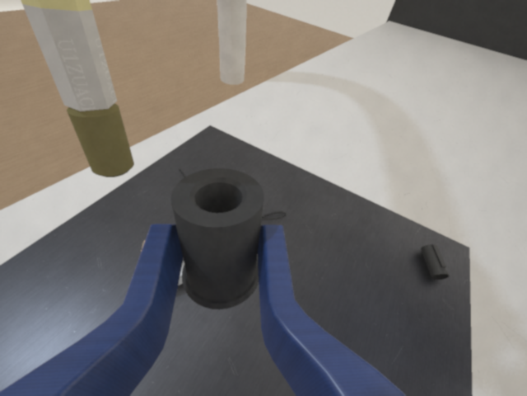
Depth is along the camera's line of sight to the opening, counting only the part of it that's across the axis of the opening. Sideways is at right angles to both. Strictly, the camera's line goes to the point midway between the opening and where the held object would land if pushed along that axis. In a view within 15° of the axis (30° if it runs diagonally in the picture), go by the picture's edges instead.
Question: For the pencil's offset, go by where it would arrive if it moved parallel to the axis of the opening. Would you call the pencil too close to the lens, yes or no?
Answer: No

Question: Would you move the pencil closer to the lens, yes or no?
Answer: Yes

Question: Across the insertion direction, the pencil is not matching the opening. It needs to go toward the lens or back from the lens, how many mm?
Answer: Toward the lens, 14.6 mm.

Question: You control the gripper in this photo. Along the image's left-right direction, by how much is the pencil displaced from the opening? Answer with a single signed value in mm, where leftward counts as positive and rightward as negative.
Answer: +19.2 mm
